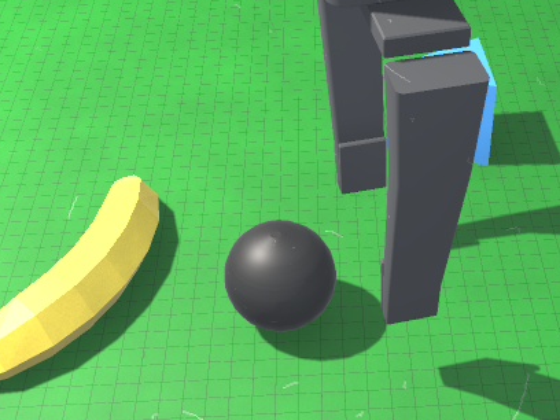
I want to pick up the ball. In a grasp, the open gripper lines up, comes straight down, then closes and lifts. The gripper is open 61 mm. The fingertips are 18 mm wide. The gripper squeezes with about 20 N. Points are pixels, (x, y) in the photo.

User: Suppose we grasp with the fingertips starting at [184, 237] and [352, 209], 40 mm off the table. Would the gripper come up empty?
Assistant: Yes
